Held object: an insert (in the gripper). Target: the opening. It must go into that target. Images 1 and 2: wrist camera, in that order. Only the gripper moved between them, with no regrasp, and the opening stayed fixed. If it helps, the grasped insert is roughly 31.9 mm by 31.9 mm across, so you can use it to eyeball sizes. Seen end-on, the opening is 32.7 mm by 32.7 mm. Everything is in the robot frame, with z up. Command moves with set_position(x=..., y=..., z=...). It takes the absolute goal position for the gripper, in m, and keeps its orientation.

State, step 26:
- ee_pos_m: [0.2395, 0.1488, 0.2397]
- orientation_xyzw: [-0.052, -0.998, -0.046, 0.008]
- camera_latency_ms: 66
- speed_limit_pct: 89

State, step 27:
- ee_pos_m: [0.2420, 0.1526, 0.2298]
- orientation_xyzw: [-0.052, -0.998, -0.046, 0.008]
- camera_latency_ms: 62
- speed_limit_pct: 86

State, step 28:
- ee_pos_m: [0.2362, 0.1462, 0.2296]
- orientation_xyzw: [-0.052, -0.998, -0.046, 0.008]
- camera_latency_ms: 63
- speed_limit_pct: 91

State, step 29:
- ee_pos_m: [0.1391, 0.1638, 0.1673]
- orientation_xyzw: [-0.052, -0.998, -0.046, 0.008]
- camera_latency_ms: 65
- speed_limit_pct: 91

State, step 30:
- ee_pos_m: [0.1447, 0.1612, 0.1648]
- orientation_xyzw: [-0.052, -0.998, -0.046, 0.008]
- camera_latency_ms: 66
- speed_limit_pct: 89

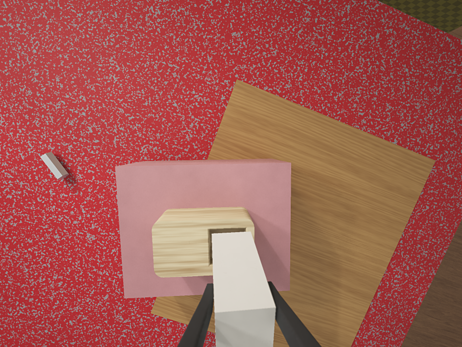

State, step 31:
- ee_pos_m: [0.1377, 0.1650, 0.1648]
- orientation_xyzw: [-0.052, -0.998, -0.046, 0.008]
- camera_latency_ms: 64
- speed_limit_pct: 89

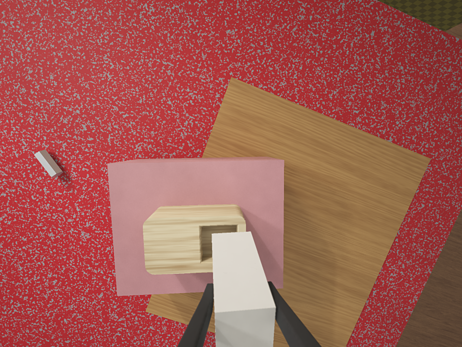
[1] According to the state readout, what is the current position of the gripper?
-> [0.1377, 0.1650, 0.1648]
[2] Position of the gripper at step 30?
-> [0.1447, 0.1612, 0.1648]
